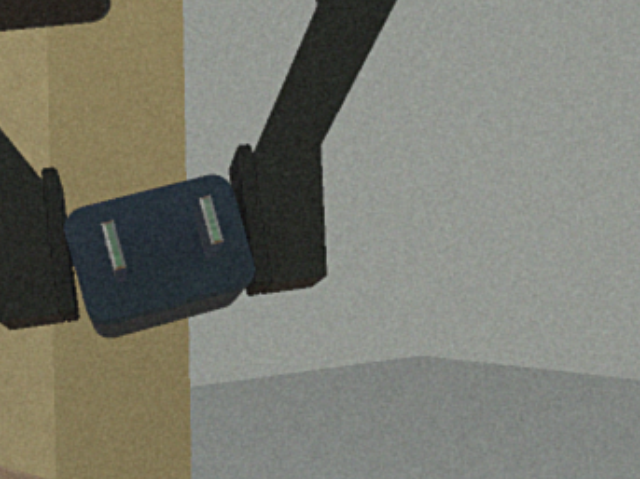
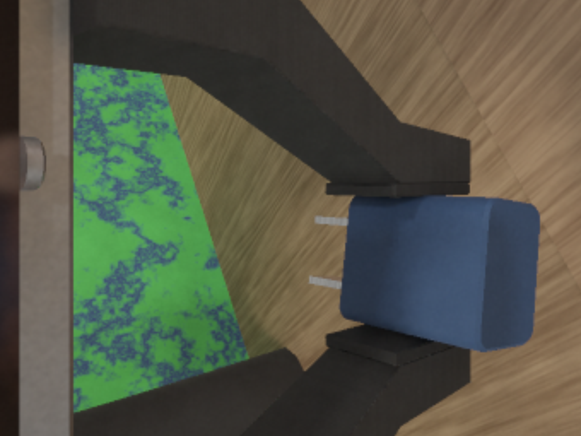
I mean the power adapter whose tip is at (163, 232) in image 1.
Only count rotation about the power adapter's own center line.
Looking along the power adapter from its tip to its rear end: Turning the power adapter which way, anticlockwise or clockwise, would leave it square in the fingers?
clockwise

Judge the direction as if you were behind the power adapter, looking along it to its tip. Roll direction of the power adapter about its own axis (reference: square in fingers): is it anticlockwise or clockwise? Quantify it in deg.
7.4° clockwise
